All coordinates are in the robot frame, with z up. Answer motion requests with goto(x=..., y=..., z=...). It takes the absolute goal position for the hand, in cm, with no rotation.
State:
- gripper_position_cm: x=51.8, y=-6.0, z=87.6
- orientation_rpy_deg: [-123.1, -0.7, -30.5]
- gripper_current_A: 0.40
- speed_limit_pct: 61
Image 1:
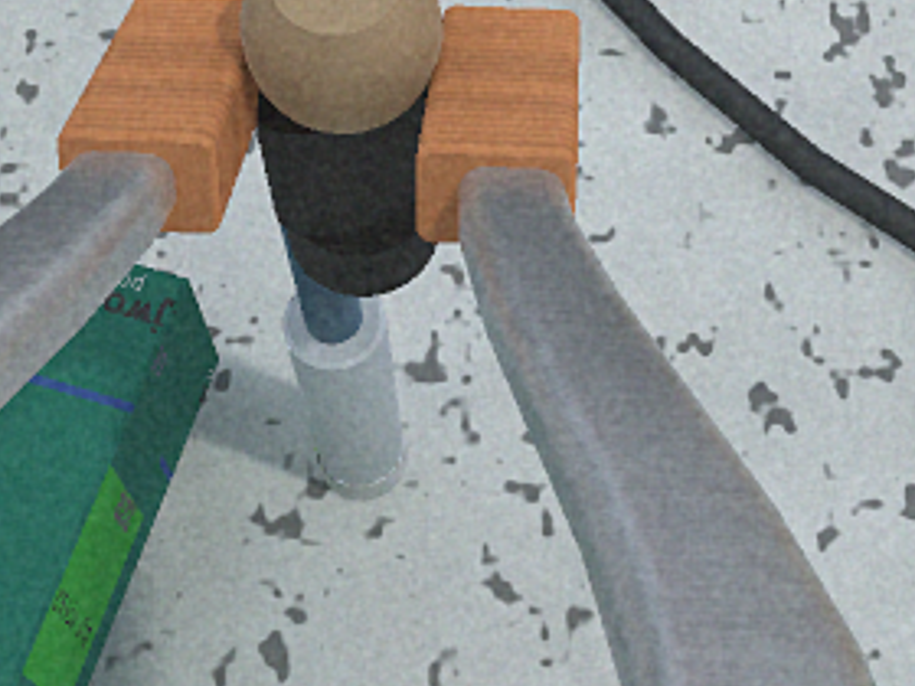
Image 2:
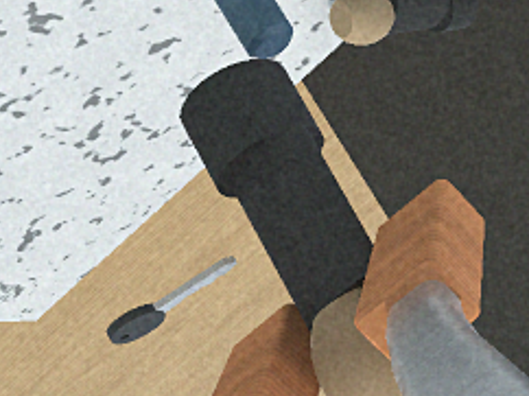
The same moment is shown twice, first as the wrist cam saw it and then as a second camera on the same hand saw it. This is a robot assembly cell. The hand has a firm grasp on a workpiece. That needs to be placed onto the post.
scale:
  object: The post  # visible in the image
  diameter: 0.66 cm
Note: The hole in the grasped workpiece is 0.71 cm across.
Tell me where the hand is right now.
x=51.8, y=-6.0, z=87.6
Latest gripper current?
0.40 A
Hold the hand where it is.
goto(x=51.8, y=-6.0, z=87.6)
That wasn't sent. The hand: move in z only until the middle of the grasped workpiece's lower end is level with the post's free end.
goto(x=51.8, y=-6.0, z=87.2)
